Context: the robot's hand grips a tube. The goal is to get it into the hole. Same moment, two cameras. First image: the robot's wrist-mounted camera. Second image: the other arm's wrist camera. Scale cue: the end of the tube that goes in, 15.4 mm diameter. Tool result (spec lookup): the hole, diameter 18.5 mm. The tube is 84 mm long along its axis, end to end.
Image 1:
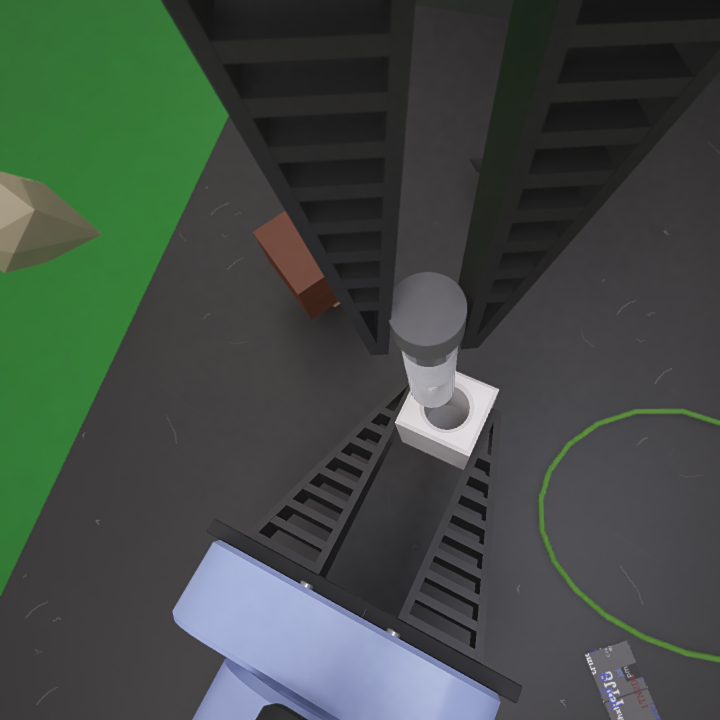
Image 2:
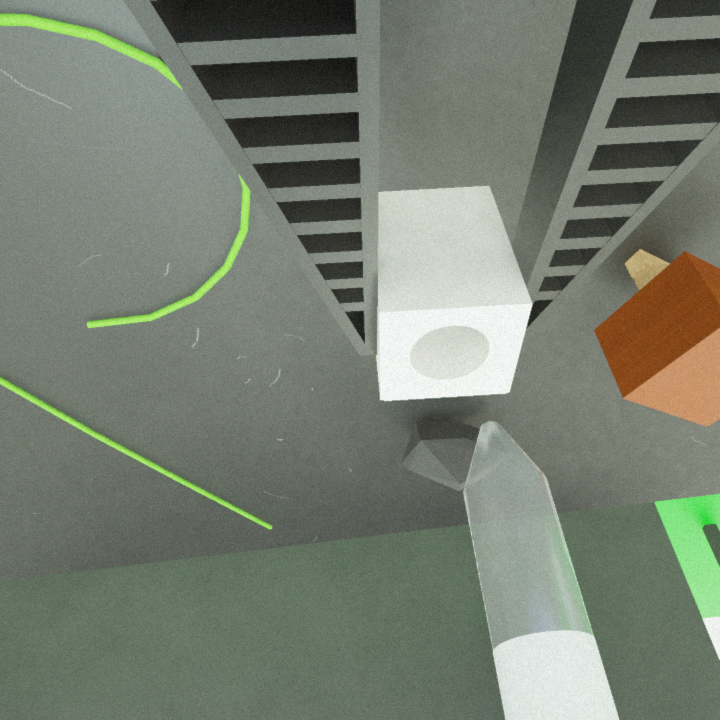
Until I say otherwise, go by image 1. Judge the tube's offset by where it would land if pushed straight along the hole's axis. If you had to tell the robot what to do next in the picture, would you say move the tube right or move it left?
I'd say move it right.

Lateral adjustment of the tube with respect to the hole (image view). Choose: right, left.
Right

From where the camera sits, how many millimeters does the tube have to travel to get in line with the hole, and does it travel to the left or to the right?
5.3 mm, to the right

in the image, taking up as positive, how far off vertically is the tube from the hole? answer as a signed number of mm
-0.8 mm

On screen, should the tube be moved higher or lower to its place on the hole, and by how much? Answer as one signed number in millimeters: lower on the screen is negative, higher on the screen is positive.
+0.8 mm
